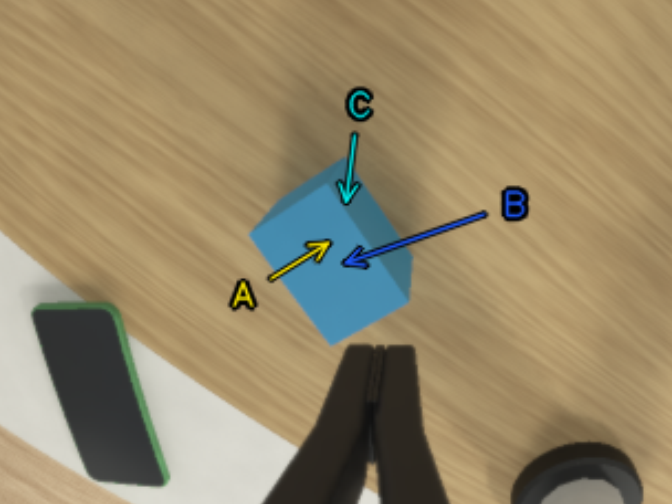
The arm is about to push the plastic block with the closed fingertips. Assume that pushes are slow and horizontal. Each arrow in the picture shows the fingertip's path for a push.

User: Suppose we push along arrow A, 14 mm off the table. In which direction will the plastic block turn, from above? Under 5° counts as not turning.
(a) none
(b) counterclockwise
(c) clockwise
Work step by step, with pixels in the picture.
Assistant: The push goes from [270, 278] to [327, 243].
In the picture, it goes mostly right.
The center of mass is at [337, 246]. Projected to the push's height, it's at [342, 236].
The push's line passes through the center of mass.
Pushing right, through the center of mass, slides it with almost no turn.
Answer: a
